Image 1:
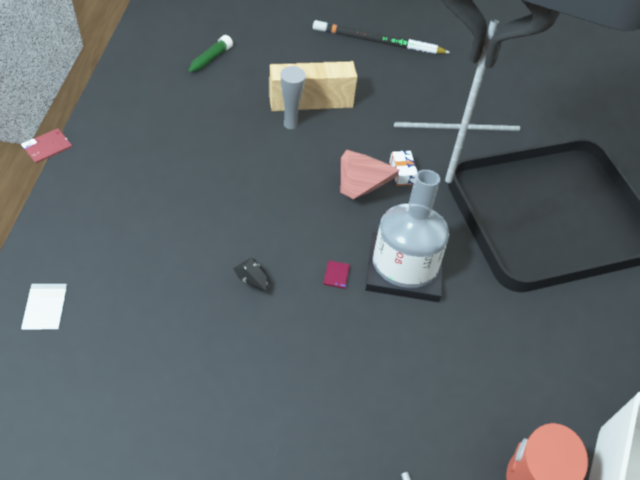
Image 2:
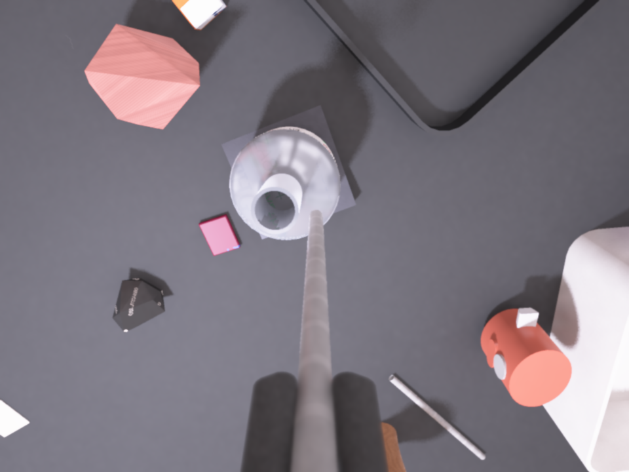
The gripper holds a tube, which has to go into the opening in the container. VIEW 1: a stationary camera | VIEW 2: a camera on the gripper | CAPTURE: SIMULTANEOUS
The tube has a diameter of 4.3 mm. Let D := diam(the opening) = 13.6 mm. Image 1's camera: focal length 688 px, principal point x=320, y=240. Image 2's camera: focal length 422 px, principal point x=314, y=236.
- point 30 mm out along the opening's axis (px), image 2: x=264, y=235
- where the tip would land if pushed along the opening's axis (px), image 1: x=447, y=185
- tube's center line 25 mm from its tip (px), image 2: x=316, y=238
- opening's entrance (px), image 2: x=274, y=210
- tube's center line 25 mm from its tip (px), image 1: x=457, y=149
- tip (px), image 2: x=316, y=216
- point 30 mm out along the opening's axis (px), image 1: x=437, y=141
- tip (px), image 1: x=448, y=180
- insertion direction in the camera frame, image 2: [0.01, -0.28, 0.96]
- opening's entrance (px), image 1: x=428, y=177
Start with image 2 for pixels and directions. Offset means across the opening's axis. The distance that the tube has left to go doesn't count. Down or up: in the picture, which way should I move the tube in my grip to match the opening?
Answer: up
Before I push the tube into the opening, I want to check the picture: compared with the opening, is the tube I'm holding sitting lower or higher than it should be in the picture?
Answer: lower
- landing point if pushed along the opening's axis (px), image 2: x=316, y=212
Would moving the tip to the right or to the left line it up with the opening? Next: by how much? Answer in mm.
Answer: 13.8 mm left
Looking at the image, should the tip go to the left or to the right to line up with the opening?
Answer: left
